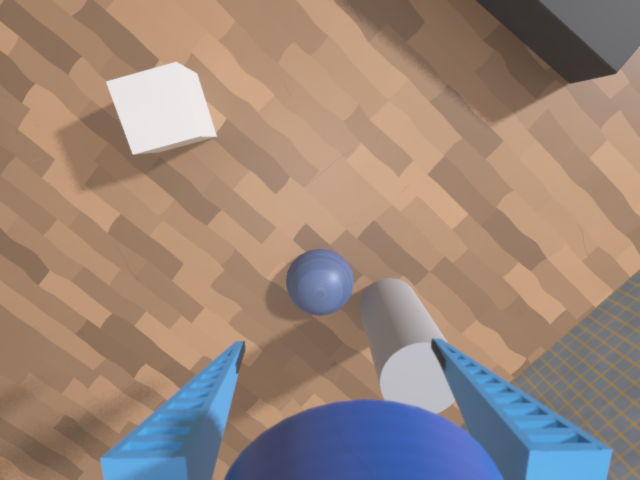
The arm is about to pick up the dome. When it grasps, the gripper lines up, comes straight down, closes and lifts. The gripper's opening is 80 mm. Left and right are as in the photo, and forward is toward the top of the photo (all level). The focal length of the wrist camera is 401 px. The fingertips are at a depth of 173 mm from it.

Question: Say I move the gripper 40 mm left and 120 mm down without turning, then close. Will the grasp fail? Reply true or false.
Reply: true

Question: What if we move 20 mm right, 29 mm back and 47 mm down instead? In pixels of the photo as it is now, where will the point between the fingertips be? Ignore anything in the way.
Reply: (368, 350)

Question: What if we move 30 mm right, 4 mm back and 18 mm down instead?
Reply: (398, 332)

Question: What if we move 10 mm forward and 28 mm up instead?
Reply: (344, 357)

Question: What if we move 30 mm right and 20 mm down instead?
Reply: (399, 323)

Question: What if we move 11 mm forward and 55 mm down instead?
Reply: (332, 277)

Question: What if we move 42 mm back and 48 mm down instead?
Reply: (332, 370)

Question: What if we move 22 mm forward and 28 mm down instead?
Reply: (335, 274)
